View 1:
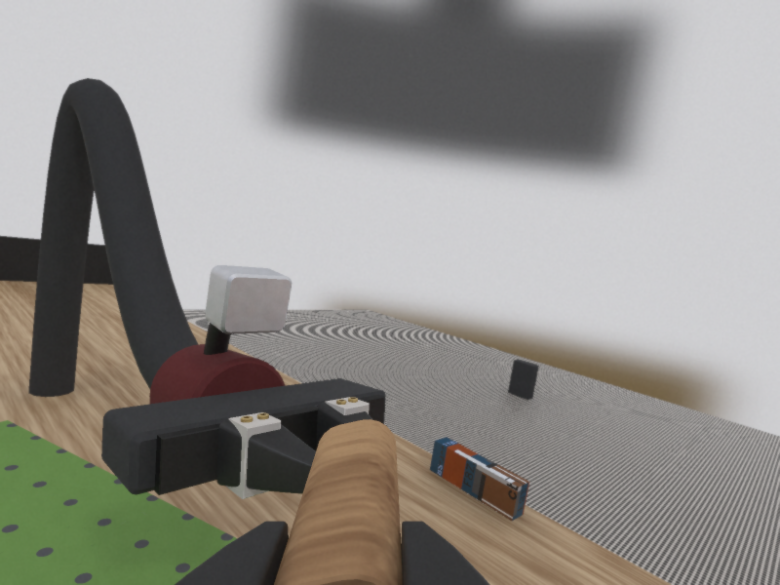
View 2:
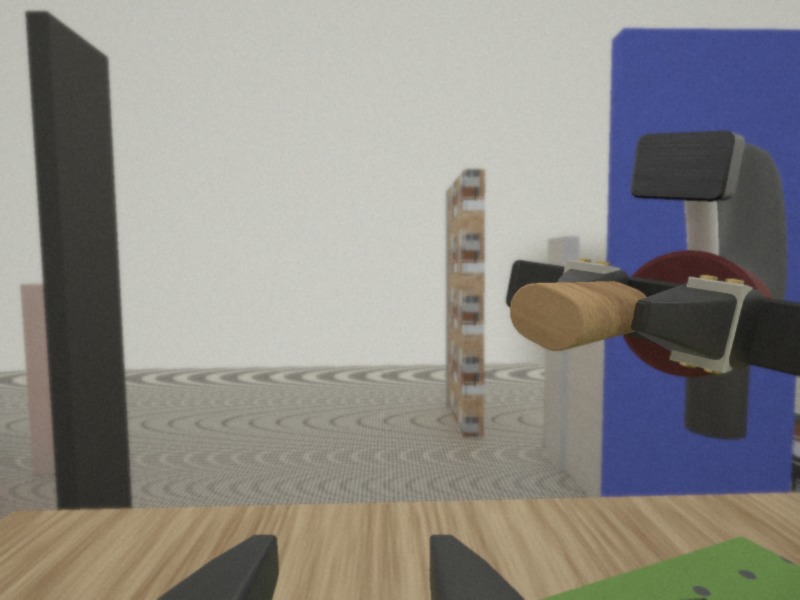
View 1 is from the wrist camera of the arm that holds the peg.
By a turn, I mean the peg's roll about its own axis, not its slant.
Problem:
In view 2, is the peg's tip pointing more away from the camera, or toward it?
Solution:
toward
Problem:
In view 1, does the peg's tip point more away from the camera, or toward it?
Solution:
away
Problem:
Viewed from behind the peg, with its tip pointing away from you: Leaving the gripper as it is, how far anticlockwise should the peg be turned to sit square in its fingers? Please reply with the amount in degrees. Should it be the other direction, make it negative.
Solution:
-13
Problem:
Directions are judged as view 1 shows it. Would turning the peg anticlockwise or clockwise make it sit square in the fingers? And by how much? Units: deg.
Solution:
13 degrees clockwise
